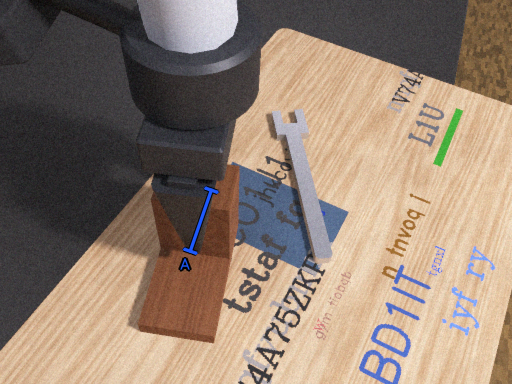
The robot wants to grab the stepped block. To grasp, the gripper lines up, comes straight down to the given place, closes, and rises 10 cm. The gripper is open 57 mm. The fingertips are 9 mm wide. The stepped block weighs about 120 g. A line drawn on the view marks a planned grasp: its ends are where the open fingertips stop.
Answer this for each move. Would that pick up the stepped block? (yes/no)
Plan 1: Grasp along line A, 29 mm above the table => yes
